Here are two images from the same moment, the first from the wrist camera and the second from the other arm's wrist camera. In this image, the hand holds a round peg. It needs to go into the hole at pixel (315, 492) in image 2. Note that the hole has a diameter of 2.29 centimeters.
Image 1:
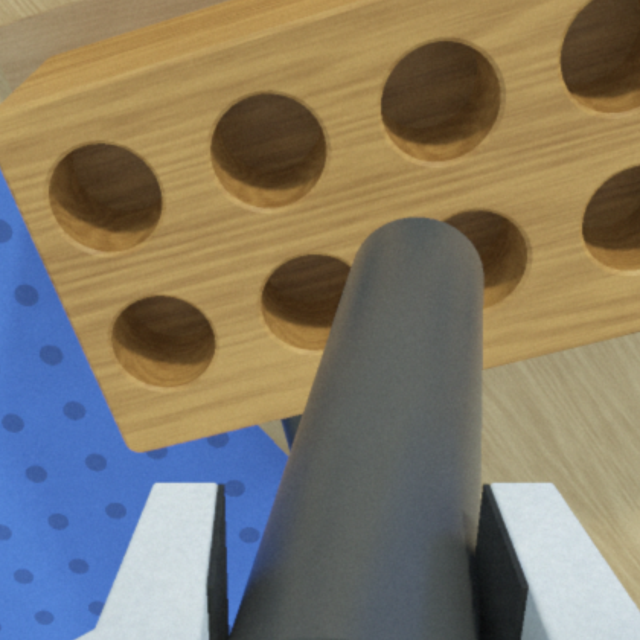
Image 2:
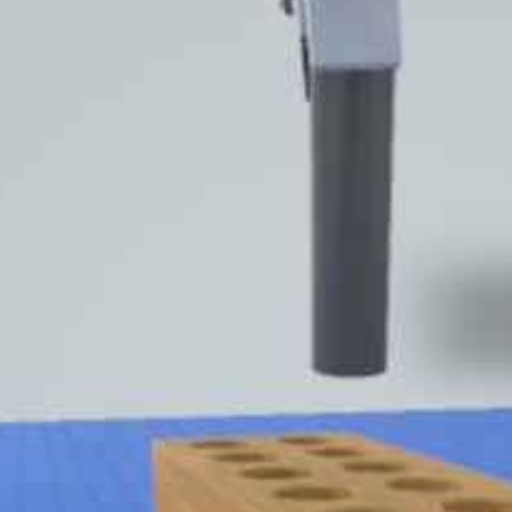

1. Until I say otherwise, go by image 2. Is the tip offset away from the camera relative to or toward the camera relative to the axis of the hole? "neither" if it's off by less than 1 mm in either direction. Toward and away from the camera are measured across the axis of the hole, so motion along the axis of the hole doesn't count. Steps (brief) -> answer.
Image 2: tip at [349, 368], hole at [315, 492]
Image 1: tip at [416, 279], hole at [268, 154]
Let g be the gap along the axis, d the offset away from image 2's camera, and s the offset to the right in image 2
s ≈ 9.8 mm
In image 2 it looks 36.8 mm out along the axis: 0.98 g + 0.19 d = 36.8
In image 1 it looks 26.2 mm across the axis (right is positive): 1.0 d - 0.04 s = 26.2
Solving: g = 32.4 mm, d = 26.6 mm
=> away
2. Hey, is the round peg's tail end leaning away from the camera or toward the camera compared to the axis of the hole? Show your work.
If it were straight, the round peg would be seen about 87° from end-on
It's seen about 76° from end-on
Its tail end leans 87 - 76 = 11° toward the camera, so its tip points away from the camera
=> toward
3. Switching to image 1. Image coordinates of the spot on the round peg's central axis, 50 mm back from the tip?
[389, 439]
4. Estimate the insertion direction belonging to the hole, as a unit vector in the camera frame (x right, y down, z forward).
[0.00, -0.50, 0.86]
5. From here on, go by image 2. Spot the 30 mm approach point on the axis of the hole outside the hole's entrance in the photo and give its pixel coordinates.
[314, 382]
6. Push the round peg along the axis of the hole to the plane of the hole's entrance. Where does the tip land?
[349, 475]
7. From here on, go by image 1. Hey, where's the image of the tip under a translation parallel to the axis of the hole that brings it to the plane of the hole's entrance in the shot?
[395, 212]
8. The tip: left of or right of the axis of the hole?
right
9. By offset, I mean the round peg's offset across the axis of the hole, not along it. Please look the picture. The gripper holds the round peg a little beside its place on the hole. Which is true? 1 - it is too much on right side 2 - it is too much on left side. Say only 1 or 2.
1
